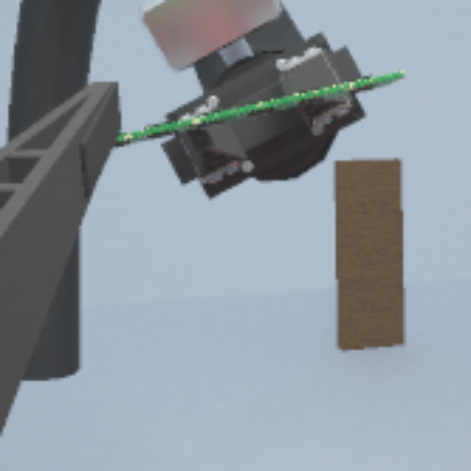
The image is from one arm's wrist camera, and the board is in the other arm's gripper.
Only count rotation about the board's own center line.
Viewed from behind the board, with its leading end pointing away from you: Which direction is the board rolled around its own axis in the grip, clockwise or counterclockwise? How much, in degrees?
counterclockwise, 15 degrees

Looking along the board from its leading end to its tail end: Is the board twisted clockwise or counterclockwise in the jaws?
clockwise

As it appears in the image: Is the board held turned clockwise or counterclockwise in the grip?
clockwise

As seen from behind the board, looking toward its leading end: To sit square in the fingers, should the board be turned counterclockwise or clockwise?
clockwise
